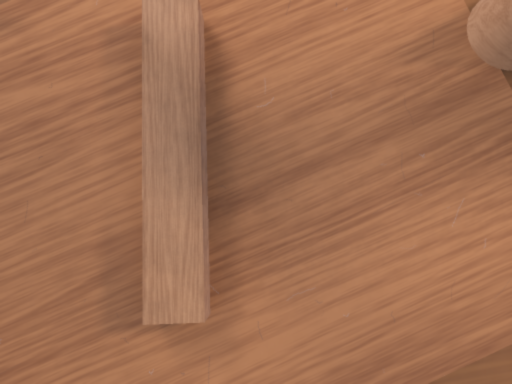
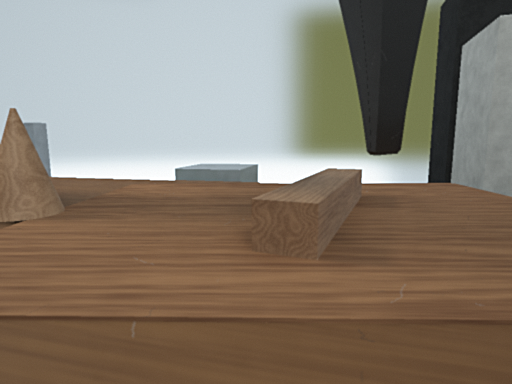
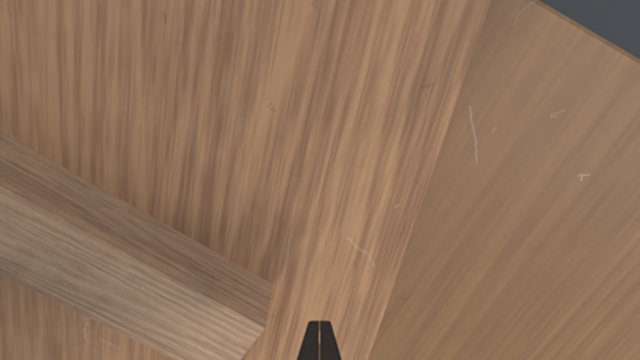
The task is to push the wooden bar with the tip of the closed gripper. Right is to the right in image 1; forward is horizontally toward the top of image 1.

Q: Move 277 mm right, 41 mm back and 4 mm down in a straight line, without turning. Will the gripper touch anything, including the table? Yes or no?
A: No
